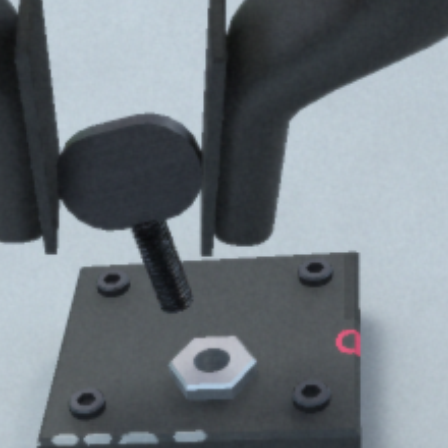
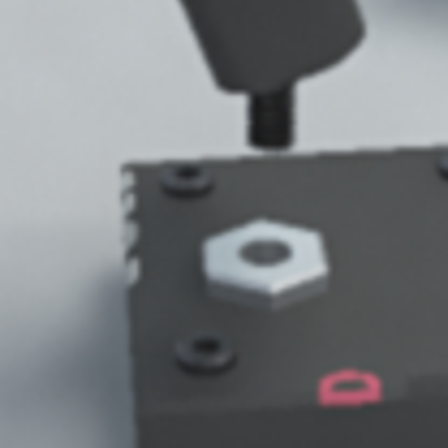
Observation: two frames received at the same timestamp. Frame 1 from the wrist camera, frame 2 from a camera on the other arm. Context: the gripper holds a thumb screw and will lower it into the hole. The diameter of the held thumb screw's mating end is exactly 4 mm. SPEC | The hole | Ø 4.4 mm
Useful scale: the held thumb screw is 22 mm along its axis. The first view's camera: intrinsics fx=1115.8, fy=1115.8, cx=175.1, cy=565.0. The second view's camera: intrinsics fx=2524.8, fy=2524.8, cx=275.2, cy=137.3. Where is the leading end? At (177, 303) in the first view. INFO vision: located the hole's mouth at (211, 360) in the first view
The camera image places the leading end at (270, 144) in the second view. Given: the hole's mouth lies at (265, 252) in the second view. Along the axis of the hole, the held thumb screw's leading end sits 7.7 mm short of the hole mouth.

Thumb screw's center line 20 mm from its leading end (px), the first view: (117, 141)
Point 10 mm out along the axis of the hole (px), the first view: (201, 290)
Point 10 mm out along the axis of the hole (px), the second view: (262, 138)
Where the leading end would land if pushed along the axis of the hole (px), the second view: (272, 231)
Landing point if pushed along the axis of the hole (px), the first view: (186, 356)
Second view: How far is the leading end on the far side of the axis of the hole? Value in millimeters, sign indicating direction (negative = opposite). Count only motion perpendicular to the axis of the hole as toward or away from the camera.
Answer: 3
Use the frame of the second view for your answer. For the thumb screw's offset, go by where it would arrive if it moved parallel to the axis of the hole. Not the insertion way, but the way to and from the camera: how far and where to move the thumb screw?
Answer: 3 mm closer to the camera
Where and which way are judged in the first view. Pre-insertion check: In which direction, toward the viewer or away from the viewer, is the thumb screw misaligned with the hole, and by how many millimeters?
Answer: Away from the viewer, 1 mm
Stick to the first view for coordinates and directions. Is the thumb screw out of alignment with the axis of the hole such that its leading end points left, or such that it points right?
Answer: Right
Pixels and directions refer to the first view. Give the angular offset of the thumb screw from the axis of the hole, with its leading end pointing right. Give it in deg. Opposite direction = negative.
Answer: 9
